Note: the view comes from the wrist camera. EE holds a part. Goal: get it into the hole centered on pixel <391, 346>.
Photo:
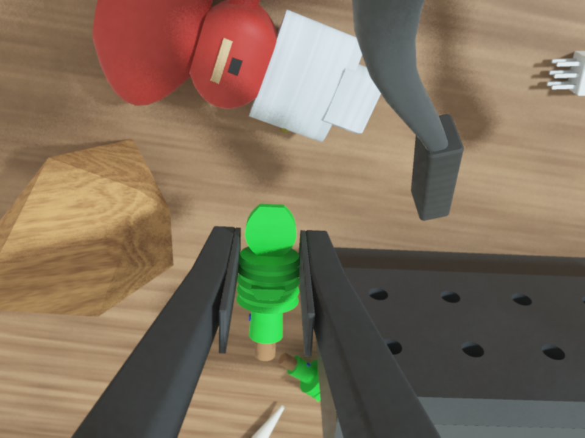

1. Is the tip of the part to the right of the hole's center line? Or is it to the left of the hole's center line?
Left
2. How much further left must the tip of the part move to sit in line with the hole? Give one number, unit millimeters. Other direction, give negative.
-31.8
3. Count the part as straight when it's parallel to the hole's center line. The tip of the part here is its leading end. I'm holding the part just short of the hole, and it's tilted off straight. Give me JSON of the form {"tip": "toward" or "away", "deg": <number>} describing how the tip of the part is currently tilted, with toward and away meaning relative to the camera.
{"tip": "toward", "deg": 11.8}
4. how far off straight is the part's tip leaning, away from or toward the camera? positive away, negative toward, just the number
-11.8°
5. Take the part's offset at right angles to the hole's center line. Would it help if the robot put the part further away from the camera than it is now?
Yes
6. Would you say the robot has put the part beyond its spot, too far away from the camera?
No
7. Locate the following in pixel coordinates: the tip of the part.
[264, 355]
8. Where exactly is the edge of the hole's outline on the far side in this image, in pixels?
[390, 339]
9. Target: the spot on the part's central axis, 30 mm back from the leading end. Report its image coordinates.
[270, 243]
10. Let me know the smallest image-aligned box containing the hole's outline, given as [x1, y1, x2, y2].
[379, 339, 402, 354]
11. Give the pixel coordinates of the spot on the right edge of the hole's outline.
[402, 348]
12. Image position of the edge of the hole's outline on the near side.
[391, 354]
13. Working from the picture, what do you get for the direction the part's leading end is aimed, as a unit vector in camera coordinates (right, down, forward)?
[-0.06, 0.95, 0.31]
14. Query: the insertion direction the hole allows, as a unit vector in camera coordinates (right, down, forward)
[-0.06, 0.86, 0.50]
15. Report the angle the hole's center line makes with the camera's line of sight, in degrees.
48.3°
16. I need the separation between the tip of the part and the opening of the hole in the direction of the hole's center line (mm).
2.4 mm
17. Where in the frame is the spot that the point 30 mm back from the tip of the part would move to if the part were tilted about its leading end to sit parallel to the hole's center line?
[268, 255]
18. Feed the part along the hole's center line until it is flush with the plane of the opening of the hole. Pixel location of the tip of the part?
[264, 362]
